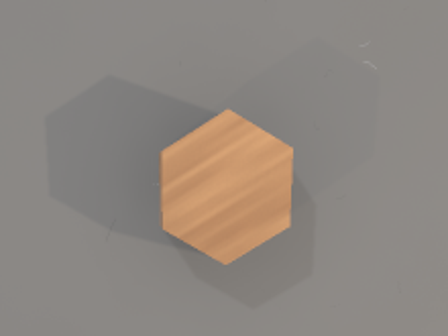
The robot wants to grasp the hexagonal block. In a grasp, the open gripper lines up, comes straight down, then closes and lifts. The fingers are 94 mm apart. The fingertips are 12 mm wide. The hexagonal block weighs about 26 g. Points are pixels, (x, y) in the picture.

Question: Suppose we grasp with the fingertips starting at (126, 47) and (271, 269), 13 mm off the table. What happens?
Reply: It's held firmly, and lifts cleanly.
